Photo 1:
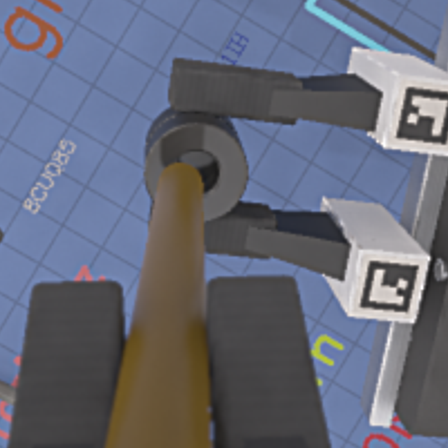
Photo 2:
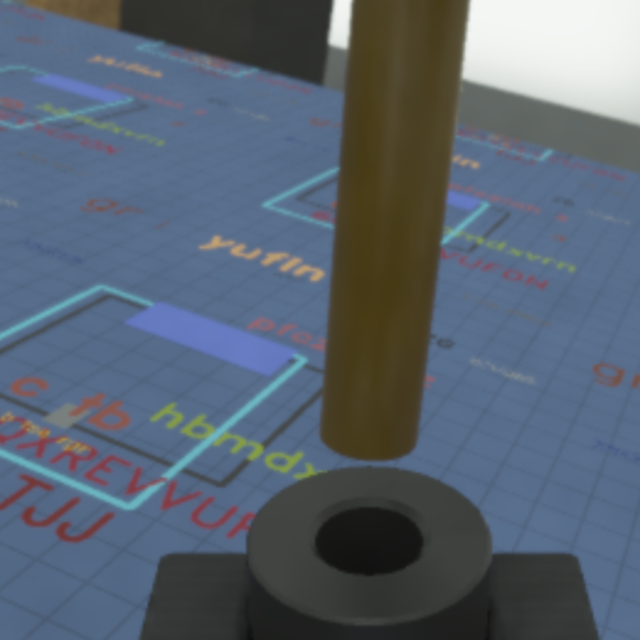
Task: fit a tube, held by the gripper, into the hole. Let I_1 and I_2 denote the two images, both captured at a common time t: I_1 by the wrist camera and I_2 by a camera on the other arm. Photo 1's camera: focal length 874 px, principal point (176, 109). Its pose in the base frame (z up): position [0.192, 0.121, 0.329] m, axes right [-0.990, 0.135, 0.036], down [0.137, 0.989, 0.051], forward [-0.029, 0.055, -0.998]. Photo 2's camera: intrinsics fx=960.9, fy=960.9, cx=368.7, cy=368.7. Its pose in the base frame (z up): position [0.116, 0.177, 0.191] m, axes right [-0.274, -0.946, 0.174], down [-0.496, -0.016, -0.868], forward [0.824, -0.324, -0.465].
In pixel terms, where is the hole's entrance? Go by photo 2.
(369, 533)

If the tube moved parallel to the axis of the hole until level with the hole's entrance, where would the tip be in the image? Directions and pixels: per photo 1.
(179, 172)

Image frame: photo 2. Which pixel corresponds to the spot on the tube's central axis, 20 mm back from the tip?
(388, 233)

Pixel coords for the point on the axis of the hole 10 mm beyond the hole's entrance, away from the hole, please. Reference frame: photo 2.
(369, 446)

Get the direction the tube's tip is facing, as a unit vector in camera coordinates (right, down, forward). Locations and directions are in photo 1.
[0.02, -0.13, 0.99]

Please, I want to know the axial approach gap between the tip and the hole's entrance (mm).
9 mm

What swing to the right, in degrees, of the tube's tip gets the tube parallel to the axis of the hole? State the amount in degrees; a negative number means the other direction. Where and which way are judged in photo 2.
5

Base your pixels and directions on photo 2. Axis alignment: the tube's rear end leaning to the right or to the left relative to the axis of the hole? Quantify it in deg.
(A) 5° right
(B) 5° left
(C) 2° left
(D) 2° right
A

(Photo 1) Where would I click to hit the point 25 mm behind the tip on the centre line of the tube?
(177, 213)

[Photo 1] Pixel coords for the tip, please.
(180, 184)

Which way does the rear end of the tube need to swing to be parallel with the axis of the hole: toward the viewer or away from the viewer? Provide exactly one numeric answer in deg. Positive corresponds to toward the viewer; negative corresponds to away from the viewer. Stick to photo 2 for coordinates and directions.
3

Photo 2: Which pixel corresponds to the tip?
(368, 435)

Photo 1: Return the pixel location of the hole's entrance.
(196, 174)

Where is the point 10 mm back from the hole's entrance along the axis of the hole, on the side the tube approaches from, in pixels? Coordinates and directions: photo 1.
(198, 188)

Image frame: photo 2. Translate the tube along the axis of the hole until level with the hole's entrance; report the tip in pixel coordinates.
(368, 509)

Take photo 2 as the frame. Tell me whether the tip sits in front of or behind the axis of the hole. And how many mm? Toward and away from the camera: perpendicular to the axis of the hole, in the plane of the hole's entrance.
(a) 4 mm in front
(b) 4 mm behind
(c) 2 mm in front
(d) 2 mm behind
b
